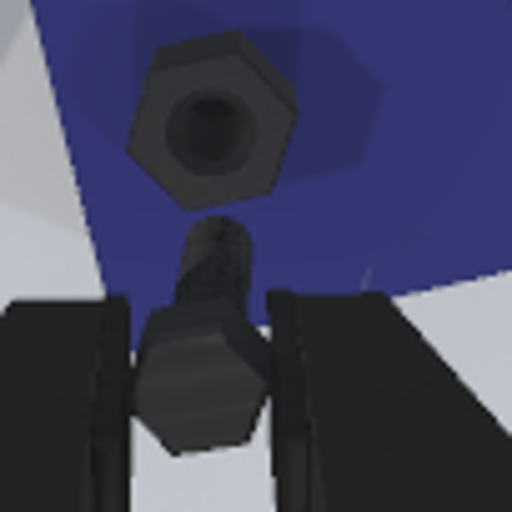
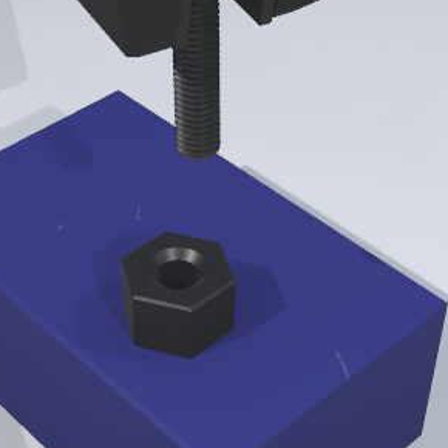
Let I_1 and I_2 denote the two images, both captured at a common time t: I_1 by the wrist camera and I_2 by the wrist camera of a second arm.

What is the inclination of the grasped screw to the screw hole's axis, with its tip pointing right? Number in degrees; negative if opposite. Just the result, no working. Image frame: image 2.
+2
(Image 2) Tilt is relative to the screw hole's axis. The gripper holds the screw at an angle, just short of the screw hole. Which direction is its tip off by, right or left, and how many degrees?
Right, 2 degrees
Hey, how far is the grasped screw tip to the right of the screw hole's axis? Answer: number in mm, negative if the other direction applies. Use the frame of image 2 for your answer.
+2.7
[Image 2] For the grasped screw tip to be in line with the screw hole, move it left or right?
left
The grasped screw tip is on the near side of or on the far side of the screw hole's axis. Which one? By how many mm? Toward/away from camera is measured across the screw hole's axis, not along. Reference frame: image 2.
near side, 2.5 mm
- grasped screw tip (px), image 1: (219, 246)
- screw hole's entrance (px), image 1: (211, 132)
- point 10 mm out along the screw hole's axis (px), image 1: (209, 160)
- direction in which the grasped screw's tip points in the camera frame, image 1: [0.07, -0.12, 0.99]
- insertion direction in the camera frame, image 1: [0.04, -0.12, 0.99]
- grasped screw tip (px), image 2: (198, 147)
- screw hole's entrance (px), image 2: (177, 268)
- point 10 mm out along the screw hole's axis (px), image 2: (177, 216)
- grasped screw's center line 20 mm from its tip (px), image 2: (195, 18)
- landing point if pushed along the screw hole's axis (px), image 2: (196, 280)
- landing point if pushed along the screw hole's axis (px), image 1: (222, 167)
